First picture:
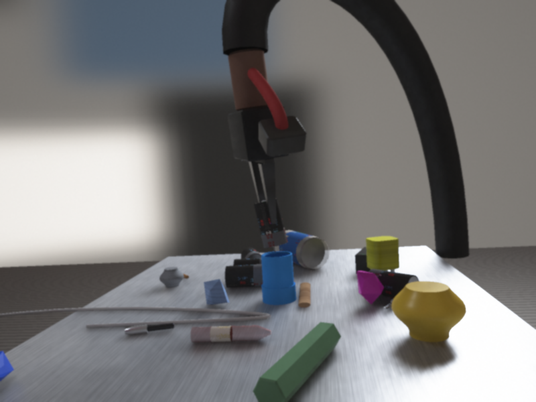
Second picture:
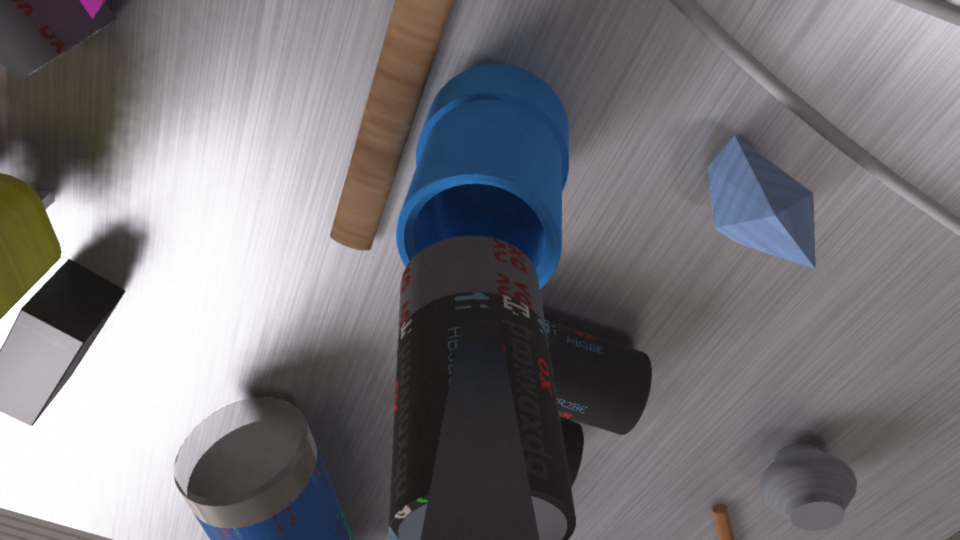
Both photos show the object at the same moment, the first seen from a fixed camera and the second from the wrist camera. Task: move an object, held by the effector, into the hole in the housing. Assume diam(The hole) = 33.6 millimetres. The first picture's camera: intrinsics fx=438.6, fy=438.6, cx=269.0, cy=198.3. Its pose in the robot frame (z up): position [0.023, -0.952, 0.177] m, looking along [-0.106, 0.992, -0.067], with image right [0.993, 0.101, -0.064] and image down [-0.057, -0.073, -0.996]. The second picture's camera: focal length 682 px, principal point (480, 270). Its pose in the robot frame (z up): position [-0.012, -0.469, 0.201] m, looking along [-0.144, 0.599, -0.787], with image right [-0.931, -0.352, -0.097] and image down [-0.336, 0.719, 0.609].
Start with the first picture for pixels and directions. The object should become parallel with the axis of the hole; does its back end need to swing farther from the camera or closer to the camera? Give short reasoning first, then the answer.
If it were straight, the object would be seen about 80° from end-on
It's seen about 84° from end-on
Its back end leans 84 - 80 = 4° farther from the camera, so its leading end points closer to the camera
So: Closer

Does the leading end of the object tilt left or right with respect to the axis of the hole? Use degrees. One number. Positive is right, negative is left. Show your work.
Leading end at (275, 245)
50 mm back along its center line: (267, 209)
If it were straight, that would be at (273, 208)
The difference has a component of 6.3 px left
At about 0.74 px/mm, that's 6.3 / 0.74 = 8.5 mm
Its back end leans asin(8.5 / 50) = 10° that way, so its leading end points right
So: 10

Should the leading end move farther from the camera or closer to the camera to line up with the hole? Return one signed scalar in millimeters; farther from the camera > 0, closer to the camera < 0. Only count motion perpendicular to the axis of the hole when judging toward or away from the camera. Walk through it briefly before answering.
The first picture: leading end at (275, 245), hole at (276, 254)
The second picture: leading end at (469, 286), hole at (477, 245)
Let g be the gap along the axis, d the offset away from the first picture's camera, and s the offset to the right in the first picture
s ≈ -0.1 mm
In the first picture it looks 12.3 mm out along the axis: 0.98 g + 0.19 d = 12.3
In the second picture it looks 9.9 mm out along the axis: 0.59 g + 0.8 d - 0.1 s = 9.9
Solving: g = 11.8 mm, d = 3.6 mm
So: -3.6
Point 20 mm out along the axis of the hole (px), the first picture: (275, 239)
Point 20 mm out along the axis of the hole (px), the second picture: (469, 297)
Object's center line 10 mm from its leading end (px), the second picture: (471, 317)
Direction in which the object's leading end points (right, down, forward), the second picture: [-0.05, -0.69, 0.72]
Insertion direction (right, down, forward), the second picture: [0.10, -0.61, 0.79]
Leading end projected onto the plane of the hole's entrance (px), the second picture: (474, 257)
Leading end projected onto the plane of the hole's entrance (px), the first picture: (276, 253)

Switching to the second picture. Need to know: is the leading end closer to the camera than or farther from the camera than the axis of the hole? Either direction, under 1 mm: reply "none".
Farther

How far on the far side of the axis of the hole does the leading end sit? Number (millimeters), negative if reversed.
3.7
